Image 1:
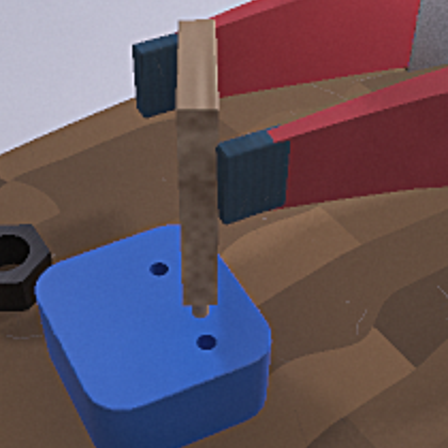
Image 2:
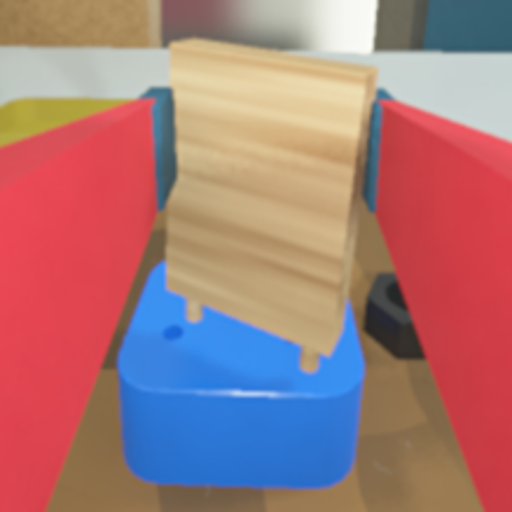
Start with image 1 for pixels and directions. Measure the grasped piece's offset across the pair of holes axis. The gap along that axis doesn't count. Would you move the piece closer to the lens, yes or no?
Yes
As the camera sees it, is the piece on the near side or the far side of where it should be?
the far side
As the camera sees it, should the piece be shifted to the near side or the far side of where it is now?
the near side
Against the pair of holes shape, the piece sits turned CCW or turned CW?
CW
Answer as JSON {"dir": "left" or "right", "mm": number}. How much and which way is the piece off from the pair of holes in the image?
{"dir": "right", "mm": 5}
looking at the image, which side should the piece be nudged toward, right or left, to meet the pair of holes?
left
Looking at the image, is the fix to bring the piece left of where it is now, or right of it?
The fix is to bring it left.
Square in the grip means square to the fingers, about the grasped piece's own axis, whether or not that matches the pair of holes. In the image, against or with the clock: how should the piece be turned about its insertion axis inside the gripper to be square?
against the clock
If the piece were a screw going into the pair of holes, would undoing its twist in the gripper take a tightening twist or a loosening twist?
It would take a loosening twist of 26 degrees.
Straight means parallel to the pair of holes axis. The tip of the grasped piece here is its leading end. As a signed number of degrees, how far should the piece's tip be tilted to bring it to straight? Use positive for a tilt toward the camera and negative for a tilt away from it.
-2°
